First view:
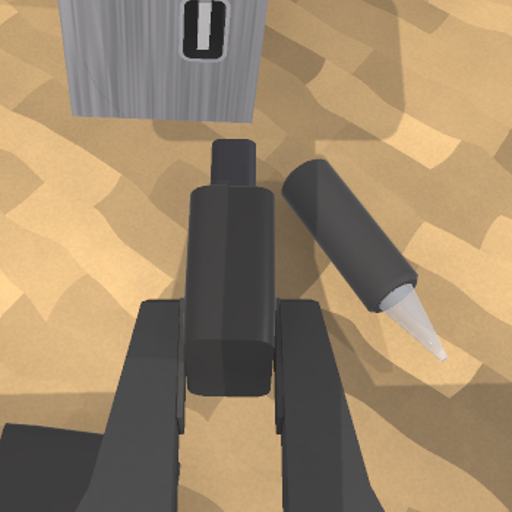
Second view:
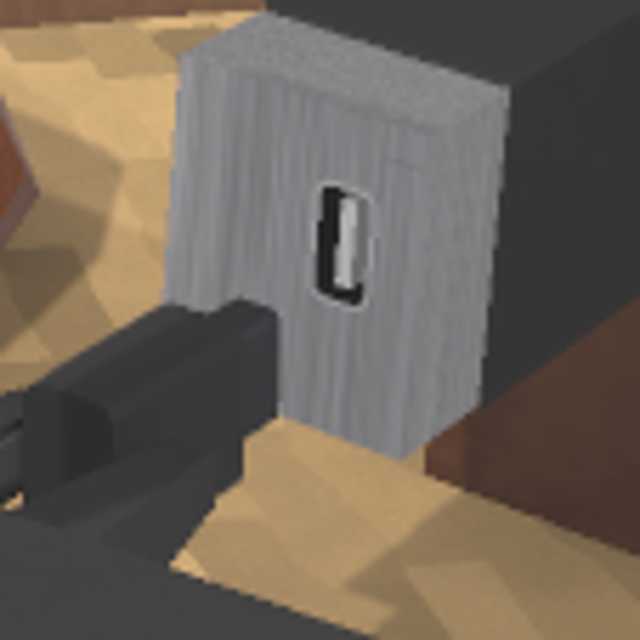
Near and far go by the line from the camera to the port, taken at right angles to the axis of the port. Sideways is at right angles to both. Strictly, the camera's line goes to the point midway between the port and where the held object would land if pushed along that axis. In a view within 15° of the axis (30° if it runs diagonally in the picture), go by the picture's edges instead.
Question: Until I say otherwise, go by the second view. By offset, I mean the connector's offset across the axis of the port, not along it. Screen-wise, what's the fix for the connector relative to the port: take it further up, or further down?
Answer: Take it further up on the screen.
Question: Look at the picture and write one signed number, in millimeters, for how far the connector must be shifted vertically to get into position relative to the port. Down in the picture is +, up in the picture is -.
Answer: -5.5 mm
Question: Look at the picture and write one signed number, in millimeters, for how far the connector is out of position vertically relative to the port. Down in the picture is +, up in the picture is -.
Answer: +5.5 mm
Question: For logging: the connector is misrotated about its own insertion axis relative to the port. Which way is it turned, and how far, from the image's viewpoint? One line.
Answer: counterclockwise 4 degrees
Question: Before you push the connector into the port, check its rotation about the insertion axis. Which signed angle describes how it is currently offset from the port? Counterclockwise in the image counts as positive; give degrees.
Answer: +4°
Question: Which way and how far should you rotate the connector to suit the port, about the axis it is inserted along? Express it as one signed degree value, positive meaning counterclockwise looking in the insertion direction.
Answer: -4°
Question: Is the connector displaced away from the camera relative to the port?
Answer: No
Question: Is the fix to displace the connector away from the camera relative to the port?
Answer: Yes
